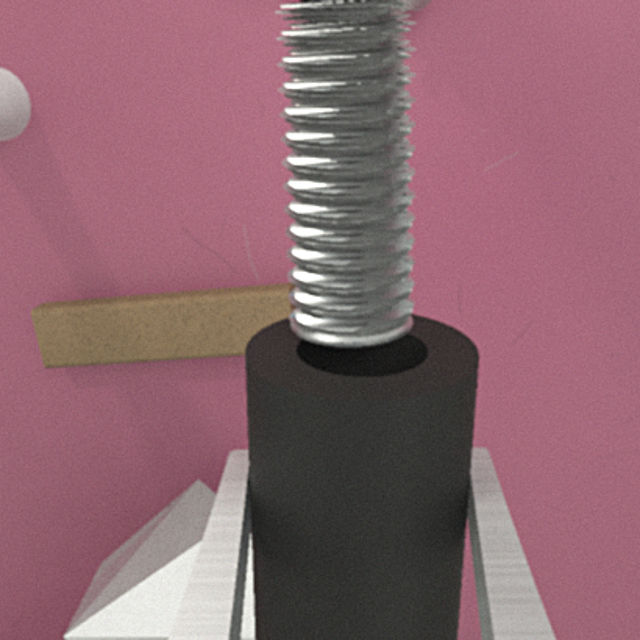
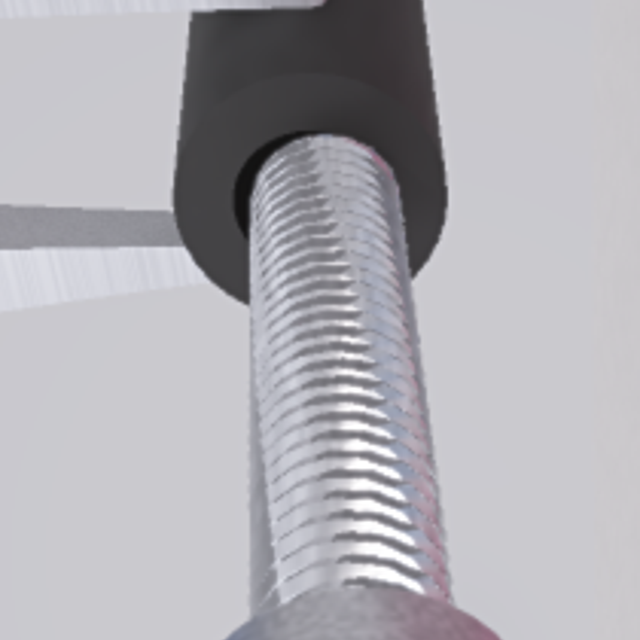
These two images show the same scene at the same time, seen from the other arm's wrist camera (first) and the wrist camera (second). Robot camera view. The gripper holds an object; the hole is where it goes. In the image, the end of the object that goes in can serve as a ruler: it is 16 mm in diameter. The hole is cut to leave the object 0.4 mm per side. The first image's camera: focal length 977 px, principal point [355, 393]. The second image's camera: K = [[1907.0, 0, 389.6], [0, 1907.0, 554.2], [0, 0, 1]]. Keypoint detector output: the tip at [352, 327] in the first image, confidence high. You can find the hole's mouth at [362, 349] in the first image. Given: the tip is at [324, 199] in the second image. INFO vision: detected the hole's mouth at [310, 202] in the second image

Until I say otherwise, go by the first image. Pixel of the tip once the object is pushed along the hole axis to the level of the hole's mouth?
[351, 344]
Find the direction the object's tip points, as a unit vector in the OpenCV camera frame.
[0.02, 0.91, 0.41]
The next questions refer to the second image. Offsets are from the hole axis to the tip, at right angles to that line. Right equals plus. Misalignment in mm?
1.5 mm
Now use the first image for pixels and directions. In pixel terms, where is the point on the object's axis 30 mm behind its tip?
[347, 80]
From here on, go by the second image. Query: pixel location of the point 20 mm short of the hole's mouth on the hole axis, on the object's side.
[312, 299]
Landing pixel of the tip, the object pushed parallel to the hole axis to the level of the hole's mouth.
[324, 189]
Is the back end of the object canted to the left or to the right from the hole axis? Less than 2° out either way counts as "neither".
neither
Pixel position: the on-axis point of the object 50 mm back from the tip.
[342, 464]
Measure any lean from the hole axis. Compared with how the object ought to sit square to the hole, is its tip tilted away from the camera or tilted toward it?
Away from the camera
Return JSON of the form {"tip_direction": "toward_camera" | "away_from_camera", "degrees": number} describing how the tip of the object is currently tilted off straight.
{"tip_direction": "away_from_camera", "degrees": 2}
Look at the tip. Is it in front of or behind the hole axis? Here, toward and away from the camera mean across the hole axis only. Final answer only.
In front
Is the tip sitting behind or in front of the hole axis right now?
In front
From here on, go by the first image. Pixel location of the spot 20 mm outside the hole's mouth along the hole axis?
[365, 192]
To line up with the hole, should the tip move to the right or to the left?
Right
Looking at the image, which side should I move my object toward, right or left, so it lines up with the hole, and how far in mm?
Right, 1.4 mm
